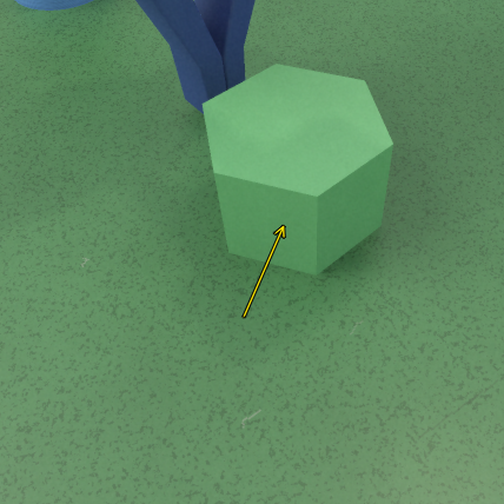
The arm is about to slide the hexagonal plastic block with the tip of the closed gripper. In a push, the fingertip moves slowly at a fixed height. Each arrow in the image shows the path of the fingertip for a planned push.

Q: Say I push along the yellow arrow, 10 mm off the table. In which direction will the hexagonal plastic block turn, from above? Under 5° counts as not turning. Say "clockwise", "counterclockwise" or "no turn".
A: no turn

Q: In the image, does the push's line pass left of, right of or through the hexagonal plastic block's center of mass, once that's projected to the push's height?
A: Through it

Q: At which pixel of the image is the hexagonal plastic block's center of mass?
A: (295, 167)
